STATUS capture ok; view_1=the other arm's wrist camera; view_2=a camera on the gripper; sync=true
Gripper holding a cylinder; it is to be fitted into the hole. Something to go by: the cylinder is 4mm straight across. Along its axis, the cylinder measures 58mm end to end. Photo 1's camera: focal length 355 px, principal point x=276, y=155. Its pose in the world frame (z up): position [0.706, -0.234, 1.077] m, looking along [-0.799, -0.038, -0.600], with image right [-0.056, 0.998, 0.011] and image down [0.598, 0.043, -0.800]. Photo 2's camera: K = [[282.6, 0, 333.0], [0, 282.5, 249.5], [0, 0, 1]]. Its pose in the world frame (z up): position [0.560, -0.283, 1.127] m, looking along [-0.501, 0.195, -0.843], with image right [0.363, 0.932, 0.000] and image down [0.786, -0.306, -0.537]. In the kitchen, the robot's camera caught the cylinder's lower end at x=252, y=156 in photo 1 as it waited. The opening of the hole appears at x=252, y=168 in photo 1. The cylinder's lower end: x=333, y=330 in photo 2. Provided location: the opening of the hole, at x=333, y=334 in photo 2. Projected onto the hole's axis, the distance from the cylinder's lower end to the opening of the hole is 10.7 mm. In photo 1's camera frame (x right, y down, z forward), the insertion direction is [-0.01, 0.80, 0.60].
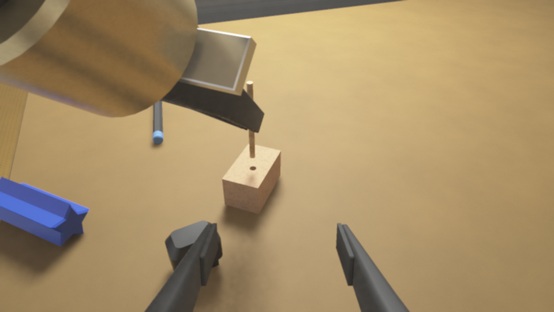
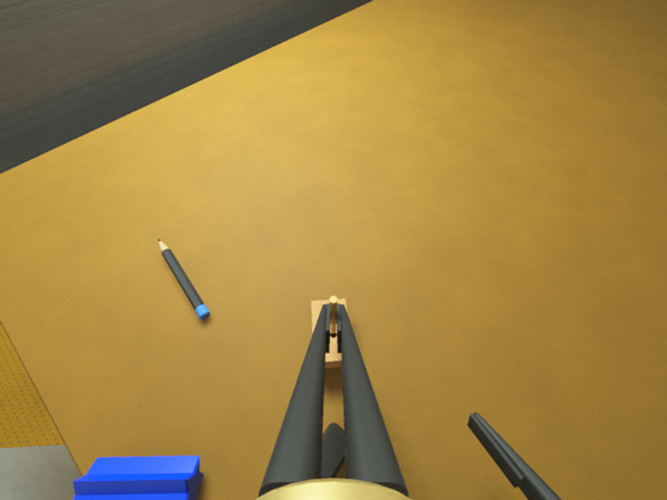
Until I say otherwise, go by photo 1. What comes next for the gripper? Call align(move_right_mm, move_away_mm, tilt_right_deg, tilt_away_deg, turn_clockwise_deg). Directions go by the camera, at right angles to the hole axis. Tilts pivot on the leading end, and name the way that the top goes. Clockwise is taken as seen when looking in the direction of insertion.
align(0.0, 0.0, 0, 0, 0)
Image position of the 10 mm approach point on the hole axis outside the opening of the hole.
x=252, y=157
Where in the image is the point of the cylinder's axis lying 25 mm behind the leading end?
x=251, y=127
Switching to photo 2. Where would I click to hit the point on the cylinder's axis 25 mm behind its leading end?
x=333, y=319
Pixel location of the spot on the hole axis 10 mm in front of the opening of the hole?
x=333, y=330
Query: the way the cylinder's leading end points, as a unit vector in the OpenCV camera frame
[0.00, 0.54, 0.84]
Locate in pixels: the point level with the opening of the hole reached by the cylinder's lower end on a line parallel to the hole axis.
x=333, y=334
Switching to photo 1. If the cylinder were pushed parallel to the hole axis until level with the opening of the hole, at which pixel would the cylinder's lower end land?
x=252, y=168
